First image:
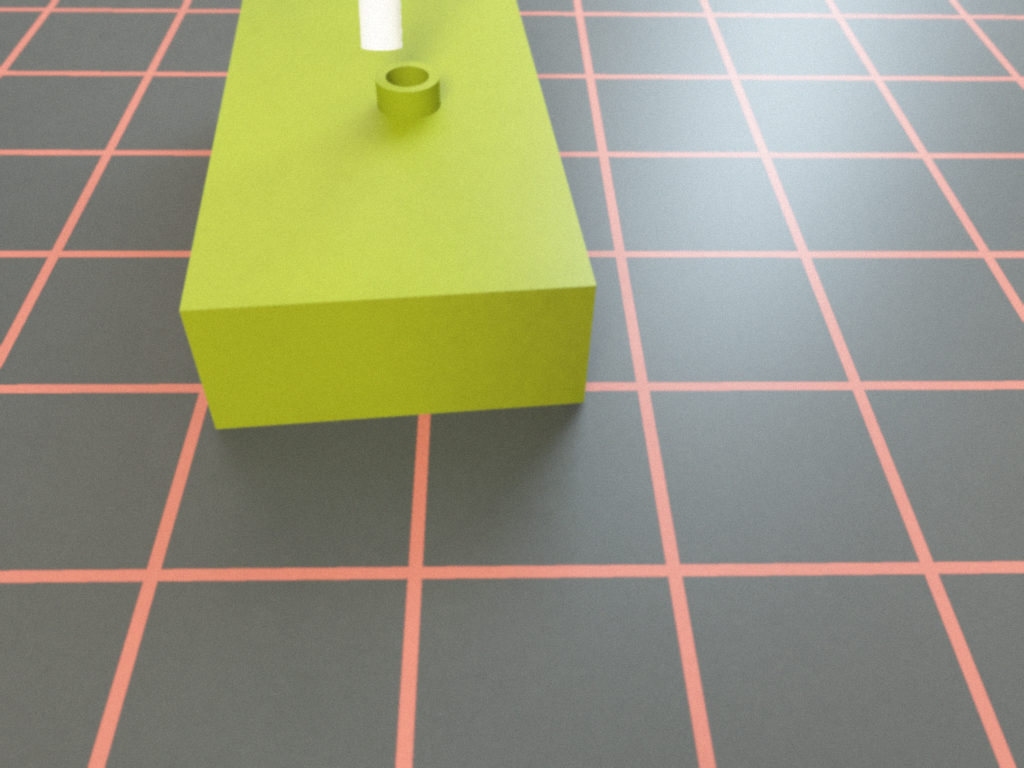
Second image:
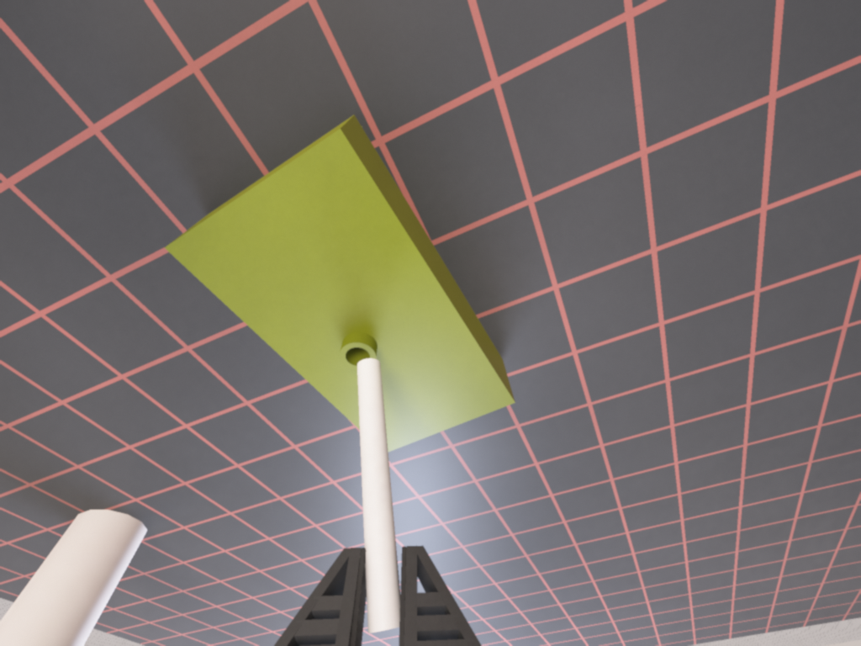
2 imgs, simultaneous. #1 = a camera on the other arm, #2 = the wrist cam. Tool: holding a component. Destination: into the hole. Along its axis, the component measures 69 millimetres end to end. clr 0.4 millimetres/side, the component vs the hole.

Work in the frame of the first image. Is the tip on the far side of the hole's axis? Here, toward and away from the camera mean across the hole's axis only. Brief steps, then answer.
The first image: tip at (381, 47), hole at (407, 76)
The second image: tip at (368, 364), hole at (357, 356)
Let g be the gap along the axis, d the offset away from the first image's camera, and s the offset to the right in the first image
s ≈ -4.5 mm
In the first image it looks 5.5 mm out along the axis: 0.89 g + 0.45 d + 0.01 s = 5.5
In the second image it looks 4.1 mm across the axis (right is positive): 0.7 d - 0.72 s = 4.1
Solving: g = 5.6 mm, d = 1.2 mm
=> Yes
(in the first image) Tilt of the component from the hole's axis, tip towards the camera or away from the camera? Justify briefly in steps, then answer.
If it were straight, the component would be seen about 65° from end-on
It's seen about 83° from end-on
Its rear end leans 83 - 65 = 18° away from the camera, so its tip points towards the camera
=> Towards
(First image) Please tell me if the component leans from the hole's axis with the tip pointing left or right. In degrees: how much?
Left, 2°
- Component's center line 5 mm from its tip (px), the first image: (380, 19)
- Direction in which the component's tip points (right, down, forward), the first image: [-0.01, 0.89, 0.46]
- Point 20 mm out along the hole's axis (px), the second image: (349, 400)
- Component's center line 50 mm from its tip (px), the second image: (379, 533)
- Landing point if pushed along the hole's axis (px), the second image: (370, 353)
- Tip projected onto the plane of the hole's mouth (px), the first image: (384, 74)
